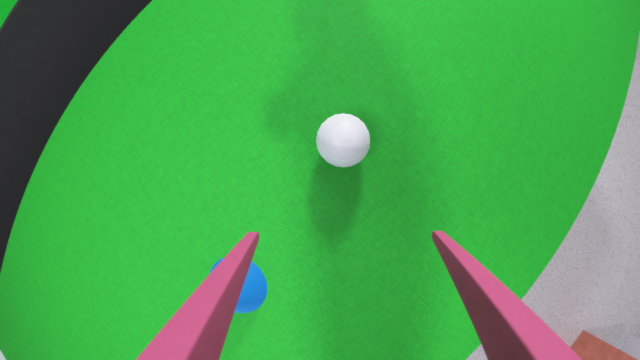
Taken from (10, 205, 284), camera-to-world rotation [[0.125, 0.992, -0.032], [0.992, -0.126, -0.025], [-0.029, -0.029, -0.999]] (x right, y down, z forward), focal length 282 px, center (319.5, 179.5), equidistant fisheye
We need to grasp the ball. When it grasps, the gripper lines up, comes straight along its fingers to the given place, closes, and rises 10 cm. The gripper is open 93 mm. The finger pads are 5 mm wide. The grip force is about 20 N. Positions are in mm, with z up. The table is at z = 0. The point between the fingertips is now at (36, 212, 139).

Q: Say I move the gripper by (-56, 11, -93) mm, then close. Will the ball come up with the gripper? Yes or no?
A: No
